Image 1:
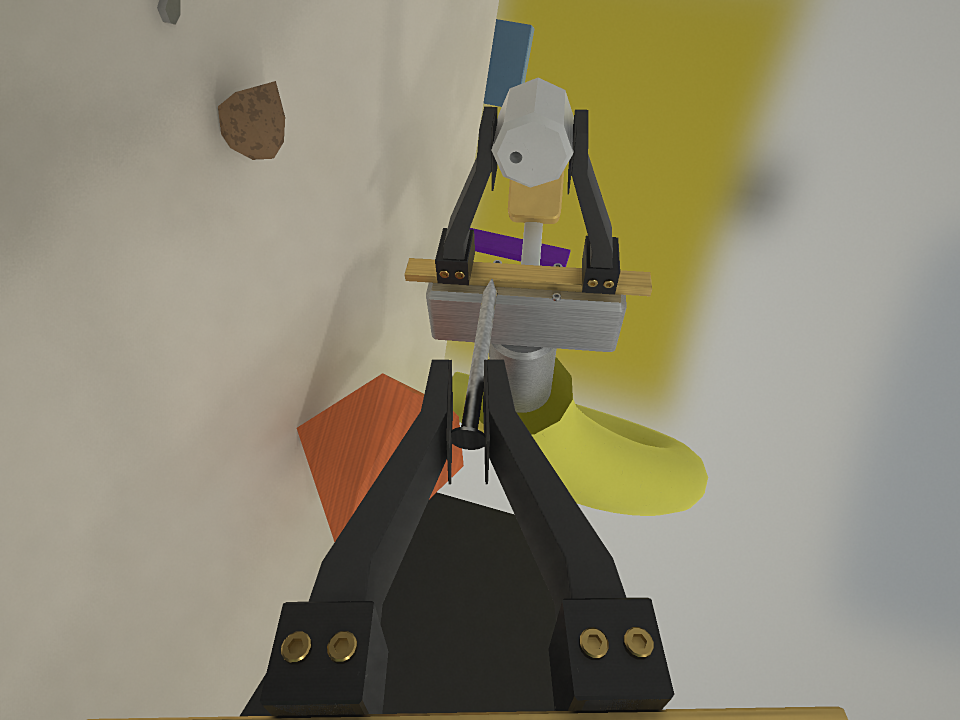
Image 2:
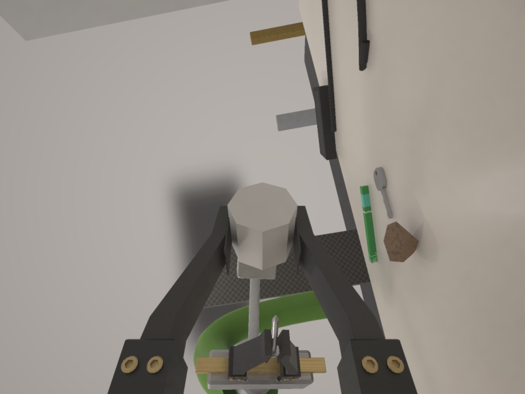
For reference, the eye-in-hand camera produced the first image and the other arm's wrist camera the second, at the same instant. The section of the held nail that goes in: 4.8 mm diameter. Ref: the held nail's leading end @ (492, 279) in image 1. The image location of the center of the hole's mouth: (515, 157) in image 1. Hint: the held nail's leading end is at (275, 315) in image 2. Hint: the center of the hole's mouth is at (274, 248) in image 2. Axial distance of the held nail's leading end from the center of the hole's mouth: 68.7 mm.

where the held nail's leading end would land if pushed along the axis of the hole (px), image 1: (508, 169)
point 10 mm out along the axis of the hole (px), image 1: (514, 171)
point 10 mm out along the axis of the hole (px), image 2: (273, 259)
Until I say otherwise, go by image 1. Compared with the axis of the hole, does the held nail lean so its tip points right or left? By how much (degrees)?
0 degrees
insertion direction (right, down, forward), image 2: [0.00, -0.73, -0.68]
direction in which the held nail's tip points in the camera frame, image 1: [0.12, -0.78, 0.62]
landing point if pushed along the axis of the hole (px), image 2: (279, 256)
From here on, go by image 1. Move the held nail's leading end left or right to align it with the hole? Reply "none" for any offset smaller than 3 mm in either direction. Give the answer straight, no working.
none
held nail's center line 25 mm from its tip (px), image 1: (483, 333)
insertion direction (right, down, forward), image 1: [0.12, -0.78, 0.62]
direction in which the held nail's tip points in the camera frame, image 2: [0.00, -0.73, -0.68]
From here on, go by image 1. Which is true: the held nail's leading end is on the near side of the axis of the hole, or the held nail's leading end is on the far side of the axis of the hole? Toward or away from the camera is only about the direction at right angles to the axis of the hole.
far side
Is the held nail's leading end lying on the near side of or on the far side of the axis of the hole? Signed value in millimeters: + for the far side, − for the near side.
6
